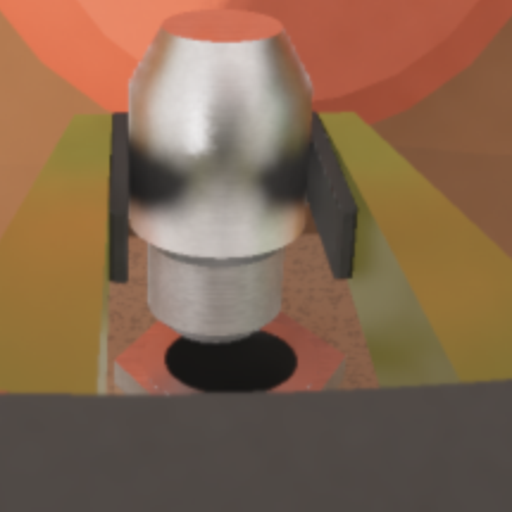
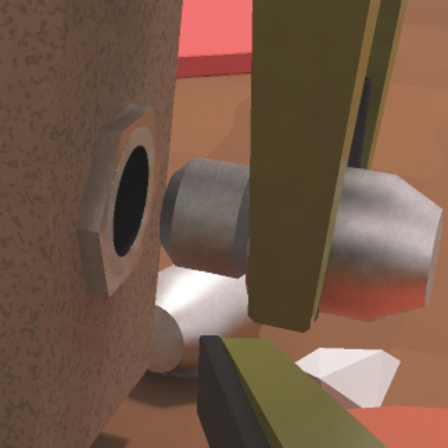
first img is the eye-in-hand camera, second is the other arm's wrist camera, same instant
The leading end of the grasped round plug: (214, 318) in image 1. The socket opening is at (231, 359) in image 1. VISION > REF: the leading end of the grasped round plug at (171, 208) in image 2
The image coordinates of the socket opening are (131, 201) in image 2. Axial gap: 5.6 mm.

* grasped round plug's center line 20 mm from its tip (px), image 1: (218, 171)
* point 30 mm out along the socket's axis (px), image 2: (334, 239)
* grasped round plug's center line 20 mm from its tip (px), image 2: (305, 234)
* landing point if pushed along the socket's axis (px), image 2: (135, 202)
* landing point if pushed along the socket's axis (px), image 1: (212, 356)
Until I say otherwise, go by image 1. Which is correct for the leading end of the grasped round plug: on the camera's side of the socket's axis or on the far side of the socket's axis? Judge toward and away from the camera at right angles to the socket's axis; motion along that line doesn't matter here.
far side
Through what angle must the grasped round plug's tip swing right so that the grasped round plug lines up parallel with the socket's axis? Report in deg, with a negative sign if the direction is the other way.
0
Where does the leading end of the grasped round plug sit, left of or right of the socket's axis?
left
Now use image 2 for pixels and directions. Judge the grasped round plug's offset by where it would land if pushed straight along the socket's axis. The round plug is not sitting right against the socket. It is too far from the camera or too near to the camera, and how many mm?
Too far from the camera, by 2 mm.
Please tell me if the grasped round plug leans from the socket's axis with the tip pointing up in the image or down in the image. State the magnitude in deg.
0°
